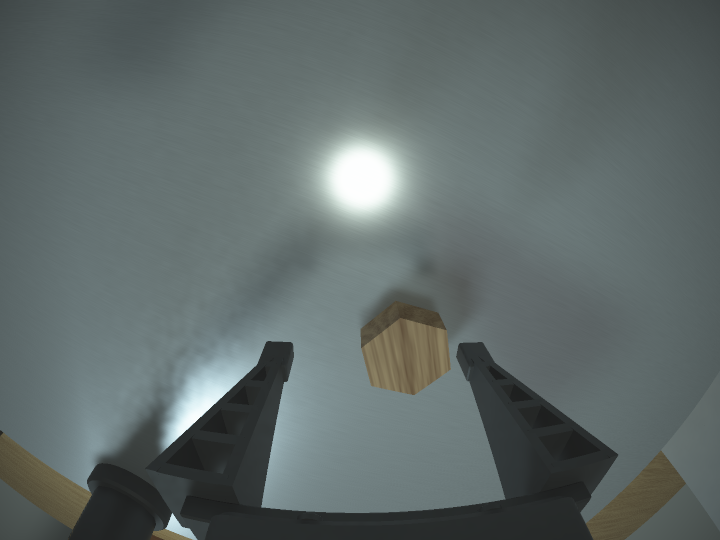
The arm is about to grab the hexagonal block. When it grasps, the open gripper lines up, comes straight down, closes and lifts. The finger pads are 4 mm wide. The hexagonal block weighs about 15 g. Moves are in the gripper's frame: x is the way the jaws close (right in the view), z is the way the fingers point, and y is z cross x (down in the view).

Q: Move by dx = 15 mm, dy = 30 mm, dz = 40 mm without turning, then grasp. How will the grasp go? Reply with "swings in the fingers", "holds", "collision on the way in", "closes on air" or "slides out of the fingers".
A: holds

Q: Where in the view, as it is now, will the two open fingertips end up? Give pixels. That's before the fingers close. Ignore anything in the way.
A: (337, 356) and (455, 355)

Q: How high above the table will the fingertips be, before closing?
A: 5 mm
